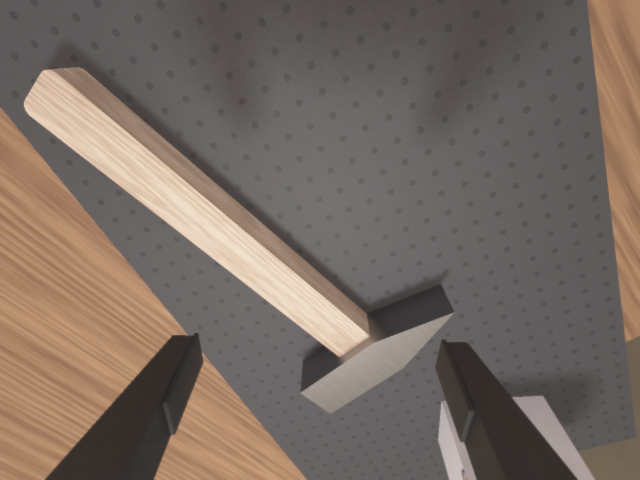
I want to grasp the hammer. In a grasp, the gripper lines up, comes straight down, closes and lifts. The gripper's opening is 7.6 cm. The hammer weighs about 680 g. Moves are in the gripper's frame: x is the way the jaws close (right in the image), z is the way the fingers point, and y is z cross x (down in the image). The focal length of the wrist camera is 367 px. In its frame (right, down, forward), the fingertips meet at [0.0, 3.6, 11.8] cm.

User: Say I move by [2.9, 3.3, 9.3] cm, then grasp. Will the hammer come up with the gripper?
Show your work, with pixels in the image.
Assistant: Open fingertips: [306, 276] and [435, 279]
Their height above the table: 1.9 cm
Way in: a finger hits the hammer at [304, 280].
Answer: No

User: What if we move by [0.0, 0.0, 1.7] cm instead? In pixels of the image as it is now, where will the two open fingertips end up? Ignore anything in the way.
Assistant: [215, 313] and [425, 318]

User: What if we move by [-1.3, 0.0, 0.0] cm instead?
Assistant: [160, 346] and [396, 352]
